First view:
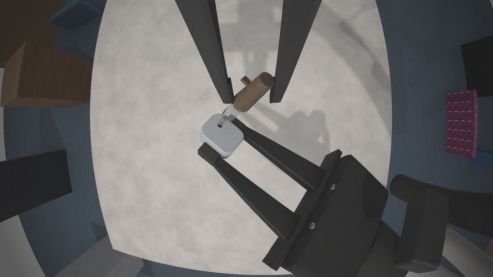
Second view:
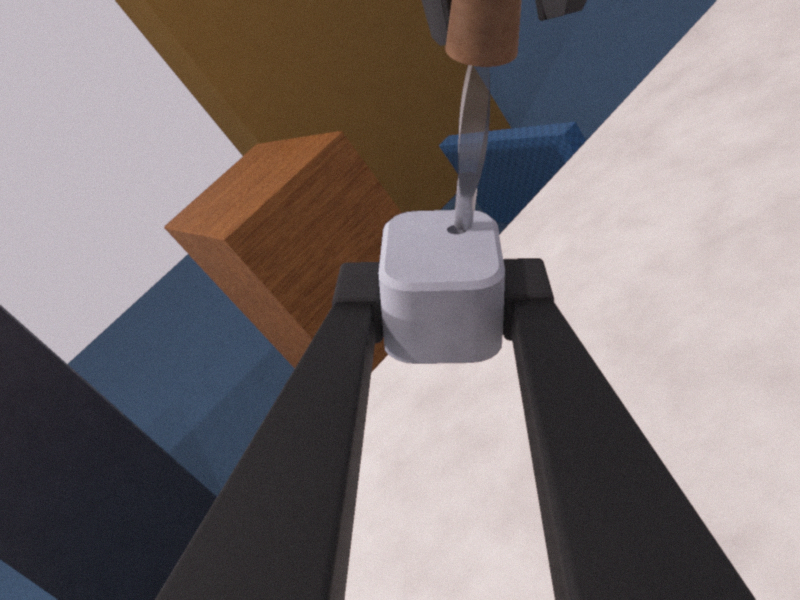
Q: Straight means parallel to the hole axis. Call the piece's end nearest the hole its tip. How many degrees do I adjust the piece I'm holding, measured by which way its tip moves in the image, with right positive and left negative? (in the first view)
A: 11°

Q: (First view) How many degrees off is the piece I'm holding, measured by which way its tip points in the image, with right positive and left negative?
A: -11°

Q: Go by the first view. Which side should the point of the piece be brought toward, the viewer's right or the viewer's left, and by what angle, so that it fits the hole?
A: The viewer's right, 11°

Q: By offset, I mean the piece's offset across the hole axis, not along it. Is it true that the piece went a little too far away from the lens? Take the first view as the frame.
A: Yes
